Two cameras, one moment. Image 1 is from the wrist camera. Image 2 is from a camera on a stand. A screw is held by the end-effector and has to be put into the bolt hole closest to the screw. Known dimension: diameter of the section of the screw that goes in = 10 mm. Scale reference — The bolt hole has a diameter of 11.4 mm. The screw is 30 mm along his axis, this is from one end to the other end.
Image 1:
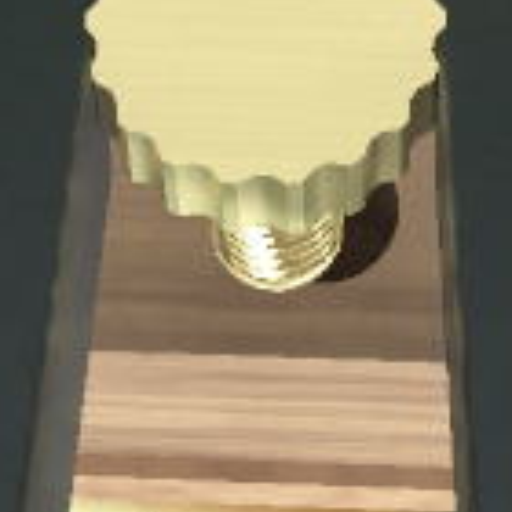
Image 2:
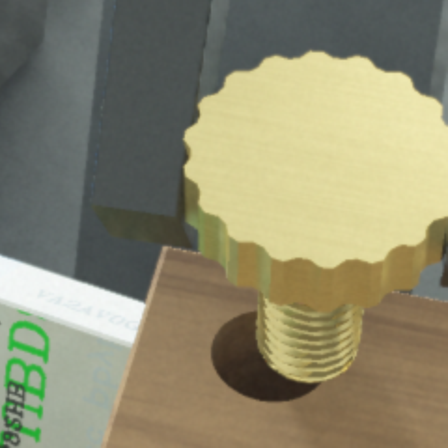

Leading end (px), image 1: (277, 230)
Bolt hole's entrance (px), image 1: (323, 208)
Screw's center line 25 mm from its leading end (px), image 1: (267, 54)
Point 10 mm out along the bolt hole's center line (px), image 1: (320, 155)
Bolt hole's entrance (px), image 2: (269, 355)
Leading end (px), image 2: (307, 342)
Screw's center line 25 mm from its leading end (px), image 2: (319, 186)
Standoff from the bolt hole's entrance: 0.6 mm
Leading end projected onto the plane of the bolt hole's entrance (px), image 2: (307, 346)
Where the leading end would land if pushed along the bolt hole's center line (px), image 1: (277, 233)
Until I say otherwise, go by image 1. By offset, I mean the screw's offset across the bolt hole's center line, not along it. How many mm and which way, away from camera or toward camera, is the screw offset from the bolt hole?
1.7 mm toward the camera.
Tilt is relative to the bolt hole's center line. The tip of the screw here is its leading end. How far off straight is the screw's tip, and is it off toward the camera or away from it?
6°, toward the camera
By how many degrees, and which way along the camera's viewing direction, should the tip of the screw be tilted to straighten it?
6° away from the camera
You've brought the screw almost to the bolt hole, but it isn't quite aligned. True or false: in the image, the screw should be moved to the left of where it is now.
False
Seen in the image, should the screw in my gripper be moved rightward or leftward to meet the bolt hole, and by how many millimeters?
Rightward, 3.5 mm
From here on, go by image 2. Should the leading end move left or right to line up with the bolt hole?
Left
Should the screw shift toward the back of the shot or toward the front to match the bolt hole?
Toward the front
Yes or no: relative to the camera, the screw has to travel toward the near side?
Yes
